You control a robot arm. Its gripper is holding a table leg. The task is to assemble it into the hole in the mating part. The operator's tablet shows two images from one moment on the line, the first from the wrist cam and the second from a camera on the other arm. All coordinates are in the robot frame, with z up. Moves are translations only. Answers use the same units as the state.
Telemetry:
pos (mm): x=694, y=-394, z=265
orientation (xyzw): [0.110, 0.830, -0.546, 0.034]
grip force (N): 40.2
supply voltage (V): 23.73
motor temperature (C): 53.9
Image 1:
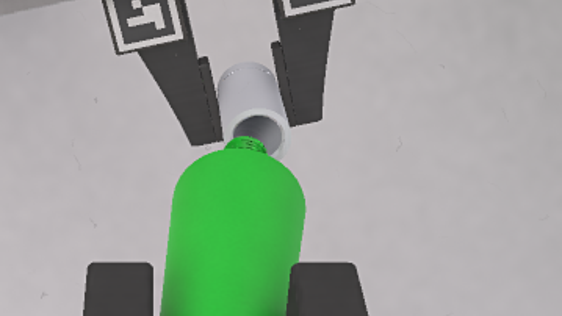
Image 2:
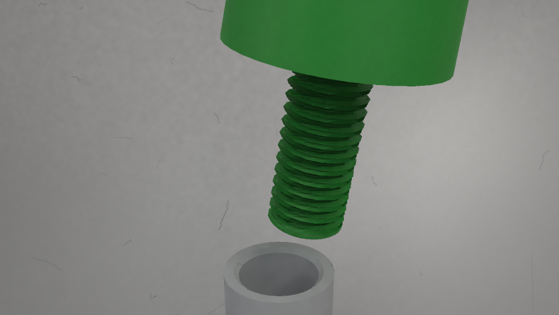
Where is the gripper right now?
x=694, y=-394, z=265
